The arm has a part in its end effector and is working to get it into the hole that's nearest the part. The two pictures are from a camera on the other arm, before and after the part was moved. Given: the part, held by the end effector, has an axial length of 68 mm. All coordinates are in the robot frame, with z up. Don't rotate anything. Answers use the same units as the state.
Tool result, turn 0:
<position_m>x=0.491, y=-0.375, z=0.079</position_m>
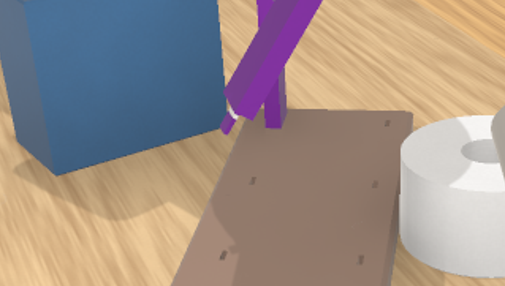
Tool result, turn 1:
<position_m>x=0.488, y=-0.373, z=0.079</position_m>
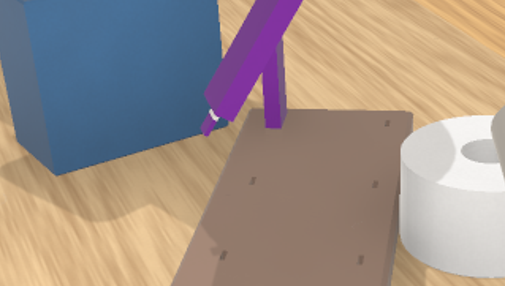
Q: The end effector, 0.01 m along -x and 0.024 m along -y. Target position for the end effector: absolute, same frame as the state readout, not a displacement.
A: x=0.478, y=-0.397, z=0.079
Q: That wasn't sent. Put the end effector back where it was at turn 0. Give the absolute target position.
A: x=0.491, y=-0.375, z=0.079
